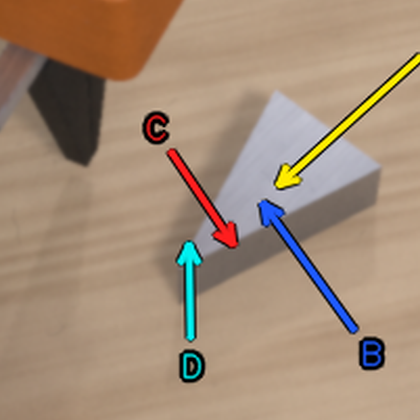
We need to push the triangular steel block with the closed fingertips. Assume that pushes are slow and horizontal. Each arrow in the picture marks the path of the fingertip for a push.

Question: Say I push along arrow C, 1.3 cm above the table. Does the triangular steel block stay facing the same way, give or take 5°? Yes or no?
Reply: No
